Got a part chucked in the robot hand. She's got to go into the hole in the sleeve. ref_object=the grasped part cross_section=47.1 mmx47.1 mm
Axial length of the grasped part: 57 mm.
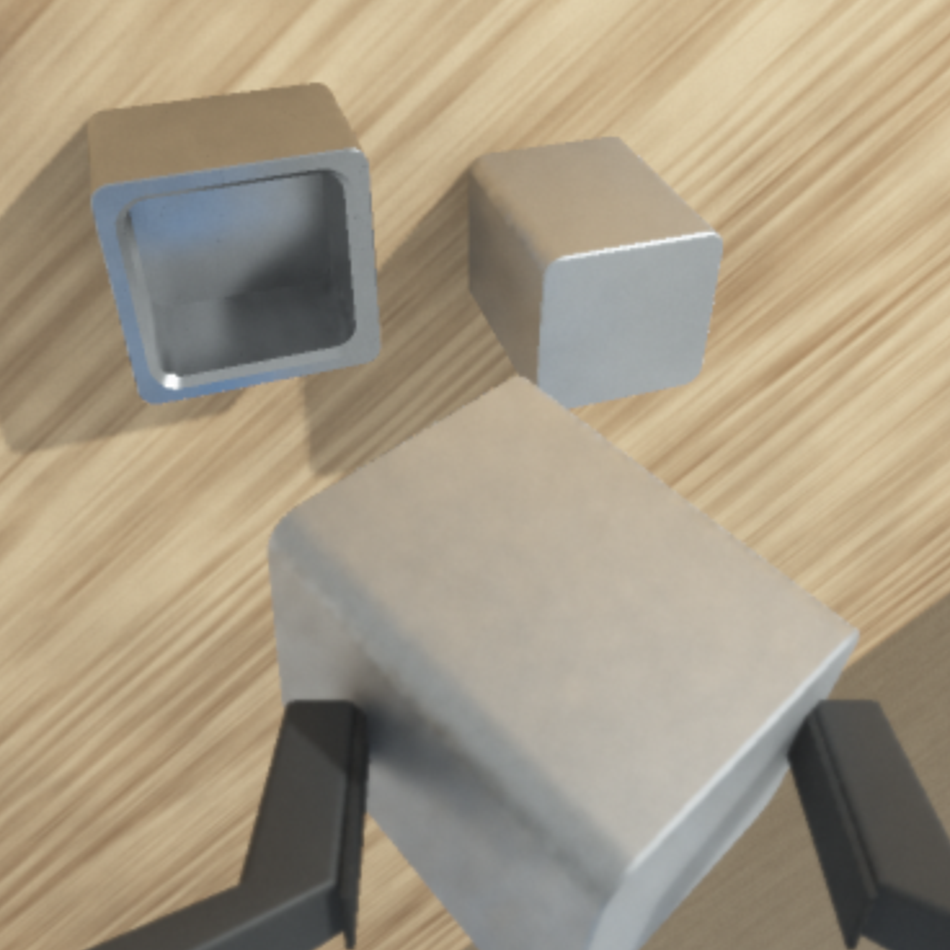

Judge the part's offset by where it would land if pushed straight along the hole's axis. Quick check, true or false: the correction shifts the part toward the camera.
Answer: False
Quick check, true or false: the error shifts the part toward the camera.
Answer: True
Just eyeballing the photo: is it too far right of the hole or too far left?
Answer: It's too far right.
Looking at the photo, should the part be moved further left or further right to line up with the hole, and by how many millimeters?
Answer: Further left, 12 mm
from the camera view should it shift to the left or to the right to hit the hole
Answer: to the left
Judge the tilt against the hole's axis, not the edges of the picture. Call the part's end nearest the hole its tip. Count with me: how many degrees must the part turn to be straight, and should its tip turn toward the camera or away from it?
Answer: 10 degrees, away from the camera.
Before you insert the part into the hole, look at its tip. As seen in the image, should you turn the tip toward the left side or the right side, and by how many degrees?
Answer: The right side, 23 degrees
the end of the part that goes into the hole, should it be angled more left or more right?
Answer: right
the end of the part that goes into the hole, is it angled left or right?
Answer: left
